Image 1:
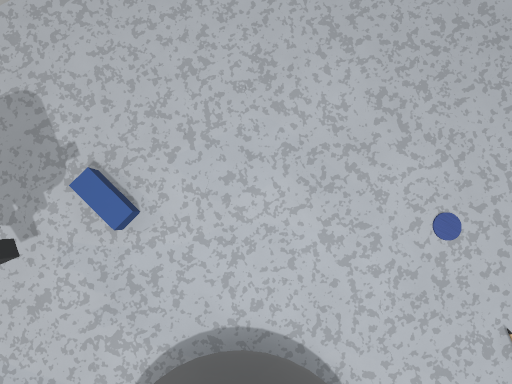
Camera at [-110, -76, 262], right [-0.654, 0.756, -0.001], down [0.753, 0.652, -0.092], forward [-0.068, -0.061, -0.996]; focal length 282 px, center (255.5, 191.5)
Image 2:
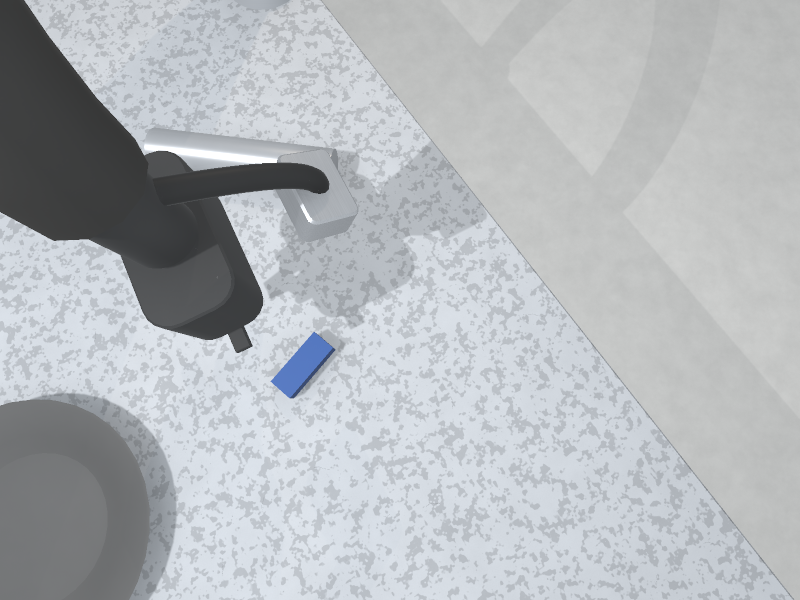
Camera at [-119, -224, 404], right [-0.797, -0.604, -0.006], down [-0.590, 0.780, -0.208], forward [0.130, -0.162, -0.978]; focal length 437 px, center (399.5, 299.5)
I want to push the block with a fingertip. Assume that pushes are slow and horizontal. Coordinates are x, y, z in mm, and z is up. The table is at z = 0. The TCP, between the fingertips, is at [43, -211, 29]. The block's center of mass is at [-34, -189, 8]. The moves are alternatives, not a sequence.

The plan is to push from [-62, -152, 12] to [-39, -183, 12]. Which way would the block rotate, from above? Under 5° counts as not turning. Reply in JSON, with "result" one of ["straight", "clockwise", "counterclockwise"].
{"result": "clockwise"}

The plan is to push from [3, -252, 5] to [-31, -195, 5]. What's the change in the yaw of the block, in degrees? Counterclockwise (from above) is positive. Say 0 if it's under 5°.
-24

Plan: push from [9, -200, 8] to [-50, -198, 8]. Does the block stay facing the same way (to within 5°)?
No

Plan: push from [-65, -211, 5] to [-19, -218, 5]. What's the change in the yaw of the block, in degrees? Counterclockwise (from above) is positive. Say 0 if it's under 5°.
50

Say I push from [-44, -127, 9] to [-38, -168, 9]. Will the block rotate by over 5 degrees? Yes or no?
No

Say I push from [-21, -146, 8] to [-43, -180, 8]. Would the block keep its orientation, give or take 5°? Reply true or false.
false

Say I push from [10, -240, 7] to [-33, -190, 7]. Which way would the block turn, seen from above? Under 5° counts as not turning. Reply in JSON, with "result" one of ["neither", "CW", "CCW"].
{"result": "CW"}

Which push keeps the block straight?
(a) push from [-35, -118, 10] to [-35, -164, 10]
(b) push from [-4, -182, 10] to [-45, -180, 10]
(a)
